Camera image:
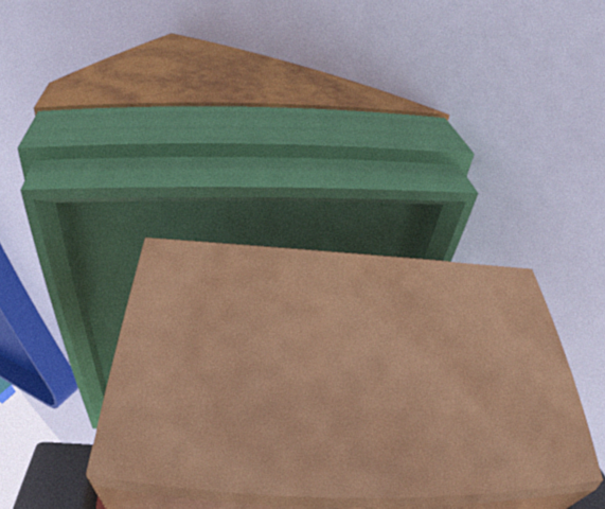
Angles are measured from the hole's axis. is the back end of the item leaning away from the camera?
yes

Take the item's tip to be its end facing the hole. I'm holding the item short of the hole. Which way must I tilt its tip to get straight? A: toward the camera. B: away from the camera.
B

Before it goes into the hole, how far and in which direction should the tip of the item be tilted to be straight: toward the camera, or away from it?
1.6° away from the camera

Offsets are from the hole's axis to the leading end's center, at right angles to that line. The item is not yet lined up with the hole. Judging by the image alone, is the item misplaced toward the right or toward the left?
Toward the right

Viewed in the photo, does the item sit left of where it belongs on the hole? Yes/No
No

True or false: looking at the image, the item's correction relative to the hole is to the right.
False

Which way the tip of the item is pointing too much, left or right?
It points too much to the right.

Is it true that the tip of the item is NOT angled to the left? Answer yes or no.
yes

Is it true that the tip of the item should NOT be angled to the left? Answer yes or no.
no
